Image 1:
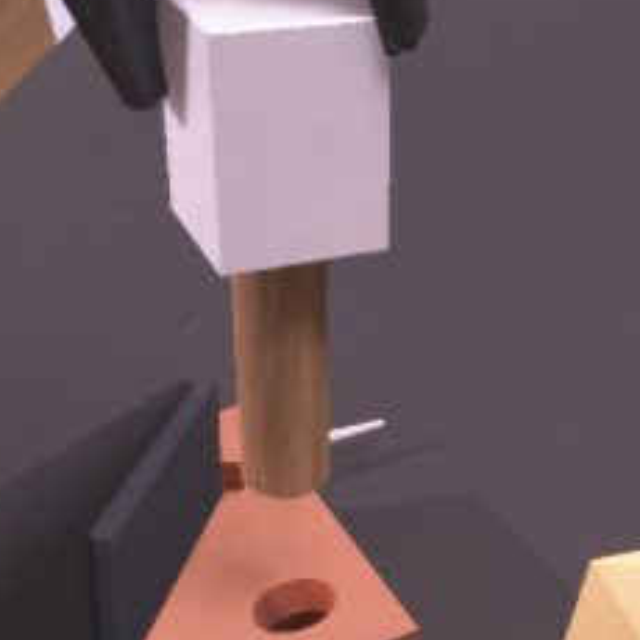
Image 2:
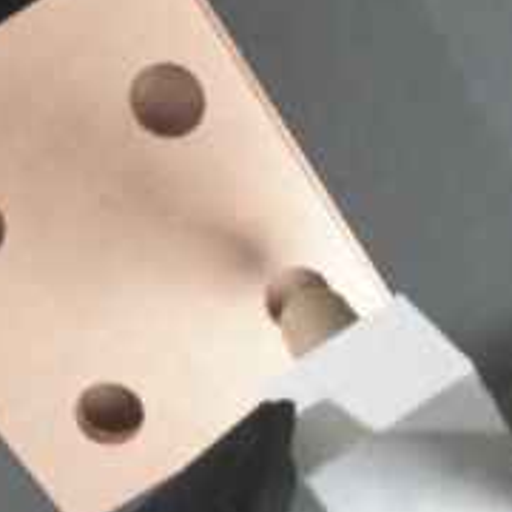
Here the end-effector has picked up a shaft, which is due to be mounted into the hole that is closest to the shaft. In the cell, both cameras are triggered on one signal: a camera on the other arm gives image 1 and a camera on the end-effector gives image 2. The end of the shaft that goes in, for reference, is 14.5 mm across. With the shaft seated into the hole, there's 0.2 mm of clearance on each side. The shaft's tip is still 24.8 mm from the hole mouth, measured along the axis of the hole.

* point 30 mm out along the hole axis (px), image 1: (256, 461)
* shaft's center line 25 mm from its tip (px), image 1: (282, 347)
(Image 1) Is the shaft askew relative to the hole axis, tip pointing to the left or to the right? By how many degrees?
10° left
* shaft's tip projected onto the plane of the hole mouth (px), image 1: (315, 595)
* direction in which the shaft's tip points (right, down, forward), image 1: [-0.06, 0.87, 0.49]
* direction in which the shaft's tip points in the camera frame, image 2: [-0.28, -0.32, 0.90]
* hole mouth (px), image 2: (299, 300)
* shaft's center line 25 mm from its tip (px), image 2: (344, 362)
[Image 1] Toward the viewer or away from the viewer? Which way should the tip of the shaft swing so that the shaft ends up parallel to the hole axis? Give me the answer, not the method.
toward
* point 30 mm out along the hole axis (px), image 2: (298, 342)
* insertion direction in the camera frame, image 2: [-0.11, -0.33, 0.94]
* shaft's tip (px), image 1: (286, 478)
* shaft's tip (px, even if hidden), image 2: (316, 321)
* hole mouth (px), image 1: (294, 605)
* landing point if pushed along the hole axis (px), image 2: (314, 289)
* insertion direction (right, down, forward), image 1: [0.12, 0.87, 0.47]
